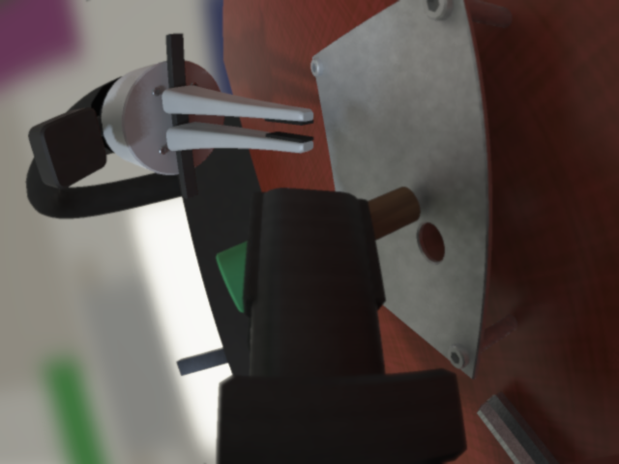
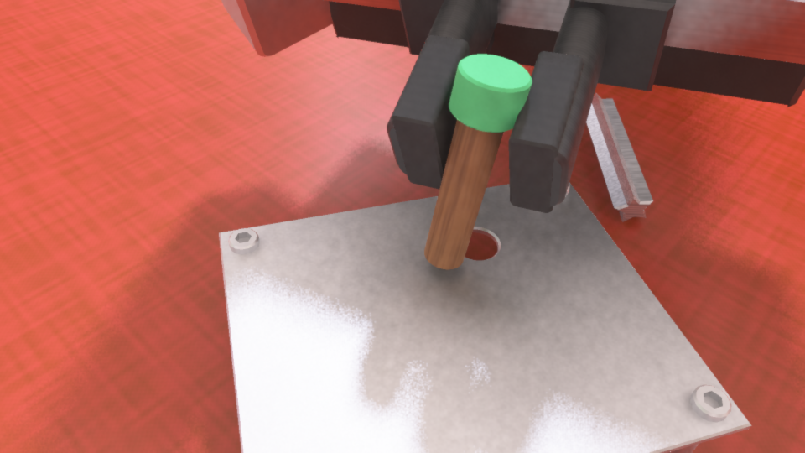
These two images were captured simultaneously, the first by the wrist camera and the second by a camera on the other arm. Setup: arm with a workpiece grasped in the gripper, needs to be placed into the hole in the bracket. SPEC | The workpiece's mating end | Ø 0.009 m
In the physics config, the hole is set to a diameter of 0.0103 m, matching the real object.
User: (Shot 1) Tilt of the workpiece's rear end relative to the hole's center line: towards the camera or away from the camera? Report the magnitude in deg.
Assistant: 3° away

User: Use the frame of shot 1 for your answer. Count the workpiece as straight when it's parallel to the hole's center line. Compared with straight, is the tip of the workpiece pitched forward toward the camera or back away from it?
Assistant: The tip is pitched forward toward the camera.

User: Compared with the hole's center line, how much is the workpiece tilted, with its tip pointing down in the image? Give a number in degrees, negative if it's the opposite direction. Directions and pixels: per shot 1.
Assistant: -7

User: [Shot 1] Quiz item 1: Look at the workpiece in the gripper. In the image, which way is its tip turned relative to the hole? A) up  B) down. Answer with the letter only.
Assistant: A

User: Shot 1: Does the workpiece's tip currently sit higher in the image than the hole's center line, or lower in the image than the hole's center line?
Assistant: higher

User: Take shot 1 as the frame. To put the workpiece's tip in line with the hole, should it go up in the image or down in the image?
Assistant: down
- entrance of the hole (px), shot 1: (430, 243)
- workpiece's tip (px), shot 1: (408, 204)
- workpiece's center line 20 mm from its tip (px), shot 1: (336, 236)
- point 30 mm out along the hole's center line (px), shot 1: (317, 282)
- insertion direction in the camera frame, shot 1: [0.93, -0.26, 0.26]
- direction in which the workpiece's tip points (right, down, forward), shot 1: [0.89, -0.39, 0.23]
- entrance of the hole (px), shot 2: (476, 243)
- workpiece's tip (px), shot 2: (443, 255)
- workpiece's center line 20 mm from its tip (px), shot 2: (463, 184)
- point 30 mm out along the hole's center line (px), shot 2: (494, 138)
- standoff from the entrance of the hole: 3 mm
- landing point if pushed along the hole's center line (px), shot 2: (443, 263)
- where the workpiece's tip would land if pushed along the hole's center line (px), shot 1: (417, 201)

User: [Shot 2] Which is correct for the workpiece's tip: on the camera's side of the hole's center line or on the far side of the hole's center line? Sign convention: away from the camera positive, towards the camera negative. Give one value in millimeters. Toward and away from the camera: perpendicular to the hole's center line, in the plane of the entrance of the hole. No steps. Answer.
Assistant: -8

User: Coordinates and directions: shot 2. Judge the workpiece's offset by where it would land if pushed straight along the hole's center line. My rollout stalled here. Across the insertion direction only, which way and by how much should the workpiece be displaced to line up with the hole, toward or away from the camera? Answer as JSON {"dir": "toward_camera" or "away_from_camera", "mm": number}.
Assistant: {"dir": "away_from_camera", "mm": 8}
